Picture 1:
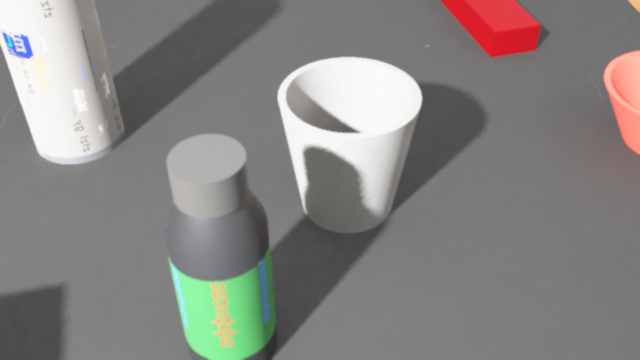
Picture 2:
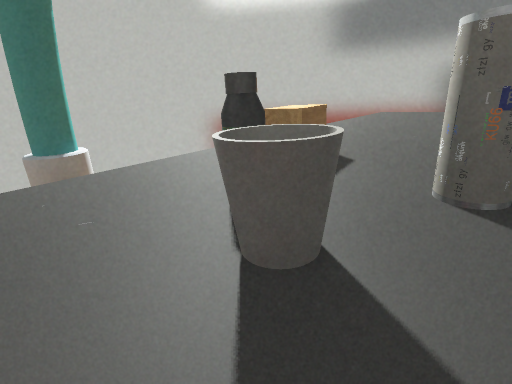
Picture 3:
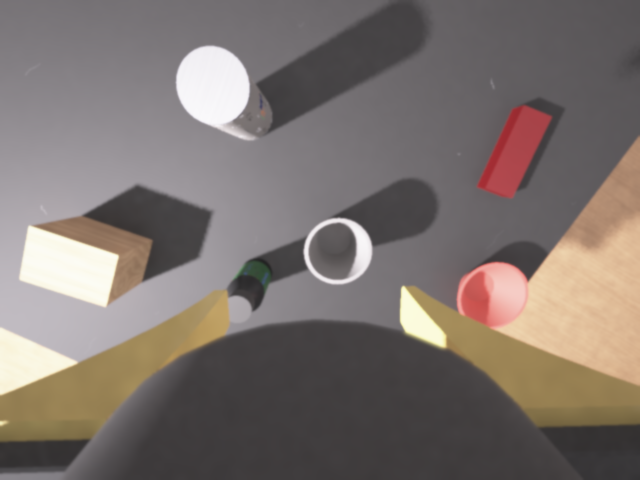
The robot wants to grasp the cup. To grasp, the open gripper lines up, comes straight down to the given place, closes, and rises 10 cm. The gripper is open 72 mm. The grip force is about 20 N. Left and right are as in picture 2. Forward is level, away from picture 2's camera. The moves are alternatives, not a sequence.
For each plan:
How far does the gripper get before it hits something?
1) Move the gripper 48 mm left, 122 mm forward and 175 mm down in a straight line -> About 197 mm
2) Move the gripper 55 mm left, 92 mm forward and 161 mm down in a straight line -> All the way
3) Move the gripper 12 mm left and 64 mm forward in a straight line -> All the way
